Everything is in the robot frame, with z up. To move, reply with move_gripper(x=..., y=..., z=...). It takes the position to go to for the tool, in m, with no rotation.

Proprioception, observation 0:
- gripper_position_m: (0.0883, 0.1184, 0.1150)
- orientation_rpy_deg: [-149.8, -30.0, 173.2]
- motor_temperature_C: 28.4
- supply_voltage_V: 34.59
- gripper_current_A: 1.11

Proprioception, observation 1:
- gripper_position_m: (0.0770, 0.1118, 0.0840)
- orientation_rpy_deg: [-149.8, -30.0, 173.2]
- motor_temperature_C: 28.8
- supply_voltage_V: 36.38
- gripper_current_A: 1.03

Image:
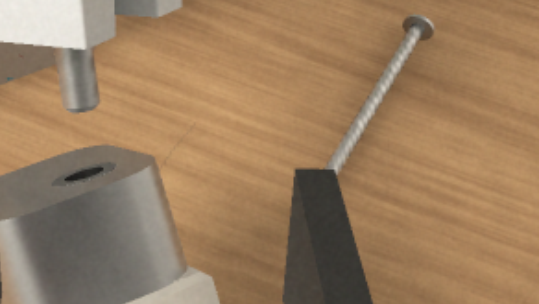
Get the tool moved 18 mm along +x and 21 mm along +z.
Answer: move_gripper(x=0.0950, y=0.1118, z=0.1050)

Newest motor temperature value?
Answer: 28.8 C

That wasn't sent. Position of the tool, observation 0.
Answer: (0.0883, 0.1184, 0.1150)
